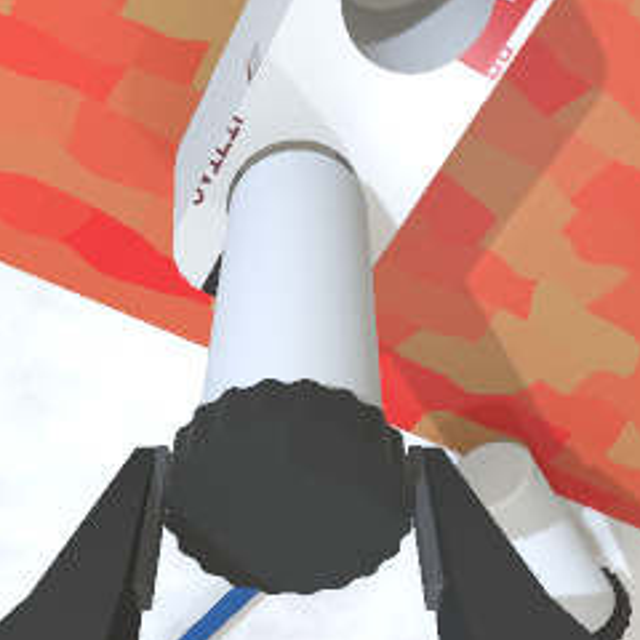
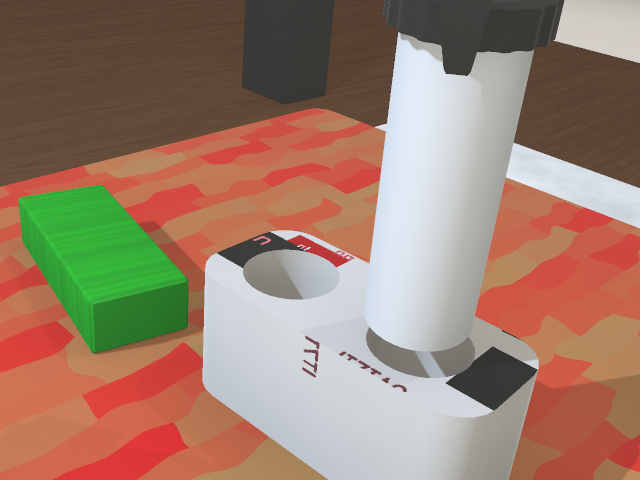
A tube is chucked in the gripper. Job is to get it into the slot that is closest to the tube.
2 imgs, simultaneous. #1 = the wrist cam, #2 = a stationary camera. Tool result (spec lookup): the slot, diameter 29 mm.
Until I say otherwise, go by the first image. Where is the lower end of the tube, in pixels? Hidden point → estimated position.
(298, 214)
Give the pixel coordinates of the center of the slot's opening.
(295, 205)
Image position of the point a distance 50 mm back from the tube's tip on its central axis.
(293, 359)
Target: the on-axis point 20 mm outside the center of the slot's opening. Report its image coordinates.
(302, 254)
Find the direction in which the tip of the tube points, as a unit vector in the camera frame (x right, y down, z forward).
[0.02, -0.69, 0.73]
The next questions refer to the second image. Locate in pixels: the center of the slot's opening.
(420, 343)
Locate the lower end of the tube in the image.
(417, 318)
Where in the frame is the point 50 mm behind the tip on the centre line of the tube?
(447, 145)
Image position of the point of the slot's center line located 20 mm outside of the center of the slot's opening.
(432, 278)
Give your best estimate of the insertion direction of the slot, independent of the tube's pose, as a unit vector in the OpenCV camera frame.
[-0.09, 0.89, 0.45]
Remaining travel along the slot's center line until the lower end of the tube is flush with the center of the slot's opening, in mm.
7.5 mm
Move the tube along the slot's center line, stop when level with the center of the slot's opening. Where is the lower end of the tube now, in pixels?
(413, 341)
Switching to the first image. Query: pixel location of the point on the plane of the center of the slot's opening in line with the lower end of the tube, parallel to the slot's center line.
(295, 197)
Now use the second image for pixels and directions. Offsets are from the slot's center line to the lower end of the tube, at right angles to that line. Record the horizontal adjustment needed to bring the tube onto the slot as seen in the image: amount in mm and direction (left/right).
1.9 mm right
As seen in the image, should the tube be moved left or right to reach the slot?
Right
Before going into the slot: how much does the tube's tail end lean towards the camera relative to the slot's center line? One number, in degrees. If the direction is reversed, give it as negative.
+5.5
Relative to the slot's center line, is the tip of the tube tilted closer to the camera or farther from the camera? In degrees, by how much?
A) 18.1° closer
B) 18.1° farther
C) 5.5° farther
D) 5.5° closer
C
